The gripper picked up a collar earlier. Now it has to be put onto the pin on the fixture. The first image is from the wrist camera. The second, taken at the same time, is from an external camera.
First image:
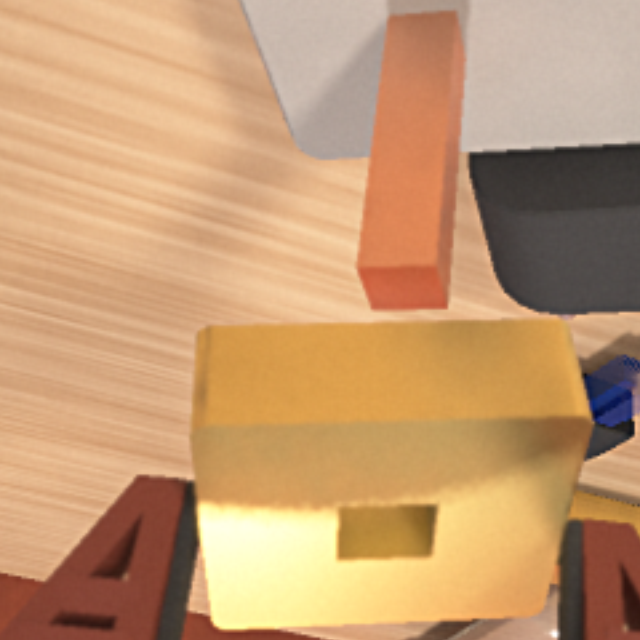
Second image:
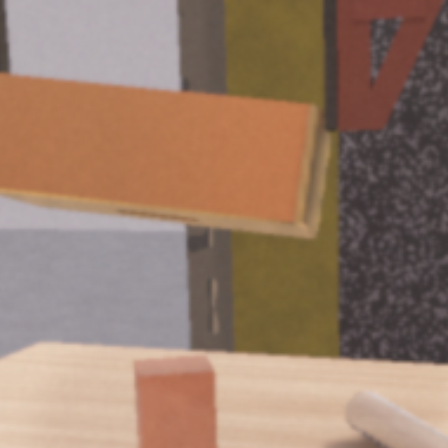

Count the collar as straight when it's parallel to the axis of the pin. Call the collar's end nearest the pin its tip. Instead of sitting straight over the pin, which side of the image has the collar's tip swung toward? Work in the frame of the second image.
Left

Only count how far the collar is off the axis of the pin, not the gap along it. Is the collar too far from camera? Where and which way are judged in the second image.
No

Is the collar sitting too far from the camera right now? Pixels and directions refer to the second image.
No

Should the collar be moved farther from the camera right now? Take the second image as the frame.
Yes

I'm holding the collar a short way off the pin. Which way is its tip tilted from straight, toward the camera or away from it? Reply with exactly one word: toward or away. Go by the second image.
toward

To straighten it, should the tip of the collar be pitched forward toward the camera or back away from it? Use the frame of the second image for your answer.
The tip should be pitched back away from the camera.

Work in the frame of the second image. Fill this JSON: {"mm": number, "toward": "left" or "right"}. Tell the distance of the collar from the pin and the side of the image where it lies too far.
{"mm": 1.2, "toward": "left"}

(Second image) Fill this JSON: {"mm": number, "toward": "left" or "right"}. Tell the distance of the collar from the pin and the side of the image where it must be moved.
{"mm": 1.2, "toward": "right"}

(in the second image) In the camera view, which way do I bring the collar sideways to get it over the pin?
To the right
